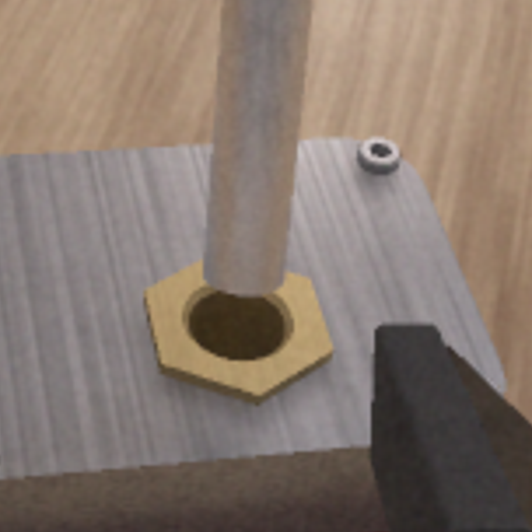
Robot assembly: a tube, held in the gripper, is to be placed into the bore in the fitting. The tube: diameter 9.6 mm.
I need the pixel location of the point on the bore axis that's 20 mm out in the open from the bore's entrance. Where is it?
[257, 202]
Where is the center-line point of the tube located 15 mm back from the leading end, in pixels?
[253, 157]
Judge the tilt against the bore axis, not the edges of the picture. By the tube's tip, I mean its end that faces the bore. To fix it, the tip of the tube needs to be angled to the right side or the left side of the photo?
It needs to be angled to the left side.
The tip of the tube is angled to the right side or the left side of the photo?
It is angled to the right side.
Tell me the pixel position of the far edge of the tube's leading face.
[247, 257]
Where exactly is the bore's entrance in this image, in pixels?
[238, 319]
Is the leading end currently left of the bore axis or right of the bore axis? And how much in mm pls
0.2 mm left
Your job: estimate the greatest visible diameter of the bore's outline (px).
98
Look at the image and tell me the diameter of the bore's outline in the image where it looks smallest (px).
70
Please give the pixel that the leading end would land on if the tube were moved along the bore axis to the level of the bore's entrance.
[229, 360]
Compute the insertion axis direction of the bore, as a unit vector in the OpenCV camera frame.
[-0.08, 0.66, 0.74]
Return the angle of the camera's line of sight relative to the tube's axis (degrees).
62
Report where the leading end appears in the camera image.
[243, 276]
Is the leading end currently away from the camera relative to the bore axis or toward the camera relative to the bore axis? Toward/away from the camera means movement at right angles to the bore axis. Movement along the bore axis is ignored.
toward
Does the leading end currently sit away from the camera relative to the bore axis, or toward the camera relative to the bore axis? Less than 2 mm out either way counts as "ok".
toward
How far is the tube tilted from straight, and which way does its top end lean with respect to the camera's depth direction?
17 degrees, top end away from the camera
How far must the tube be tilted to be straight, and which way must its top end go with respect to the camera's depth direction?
17 degrees, top end toward the camera
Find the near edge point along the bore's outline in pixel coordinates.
[232, 355]
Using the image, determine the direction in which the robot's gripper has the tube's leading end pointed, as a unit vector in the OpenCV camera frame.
[-0.05, 0.85, 0.52]
